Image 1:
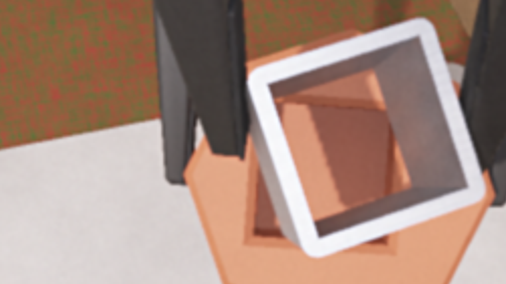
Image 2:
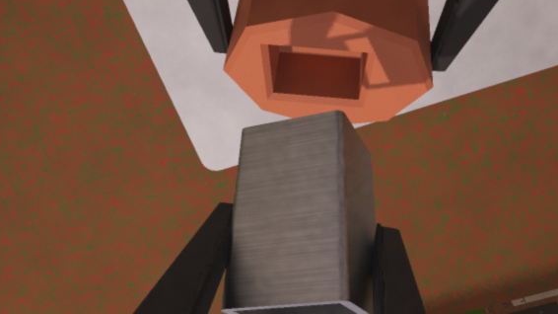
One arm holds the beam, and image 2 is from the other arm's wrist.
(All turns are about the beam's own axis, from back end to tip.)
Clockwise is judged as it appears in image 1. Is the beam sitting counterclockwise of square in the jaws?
Yes
